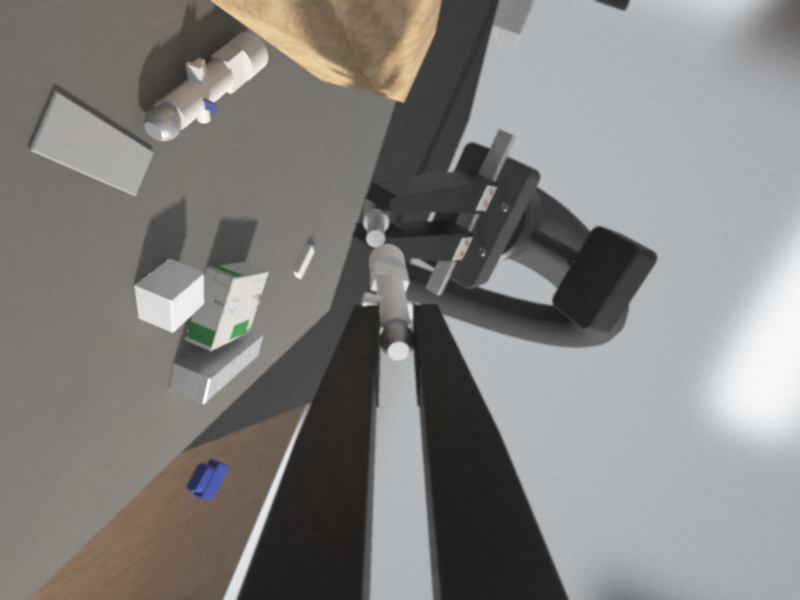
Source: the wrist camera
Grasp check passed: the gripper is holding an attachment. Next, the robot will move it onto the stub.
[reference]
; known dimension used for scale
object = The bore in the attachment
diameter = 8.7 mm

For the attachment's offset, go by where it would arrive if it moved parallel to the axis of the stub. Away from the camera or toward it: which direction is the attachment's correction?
Toward the camera.
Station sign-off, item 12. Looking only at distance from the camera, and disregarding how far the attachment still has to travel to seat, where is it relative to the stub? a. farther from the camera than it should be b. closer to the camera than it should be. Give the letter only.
a
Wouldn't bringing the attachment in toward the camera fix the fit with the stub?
Yes
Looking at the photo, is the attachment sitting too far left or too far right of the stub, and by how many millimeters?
Too far right, 4.7 mm
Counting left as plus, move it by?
4.7 mm
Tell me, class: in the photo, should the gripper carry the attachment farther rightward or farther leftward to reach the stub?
It should carry it farther leftward.
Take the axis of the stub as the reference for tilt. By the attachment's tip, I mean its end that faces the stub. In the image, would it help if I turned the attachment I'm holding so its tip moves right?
Yes
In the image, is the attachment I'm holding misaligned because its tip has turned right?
No
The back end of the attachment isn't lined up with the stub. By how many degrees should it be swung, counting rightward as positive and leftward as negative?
-3°
